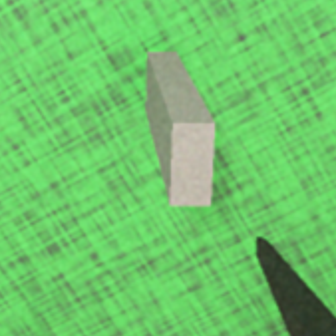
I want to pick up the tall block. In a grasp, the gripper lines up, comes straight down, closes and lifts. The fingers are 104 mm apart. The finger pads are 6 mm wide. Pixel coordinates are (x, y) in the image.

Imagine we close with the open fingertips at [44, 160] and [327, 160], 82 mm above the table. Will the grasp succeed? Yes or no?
Yes
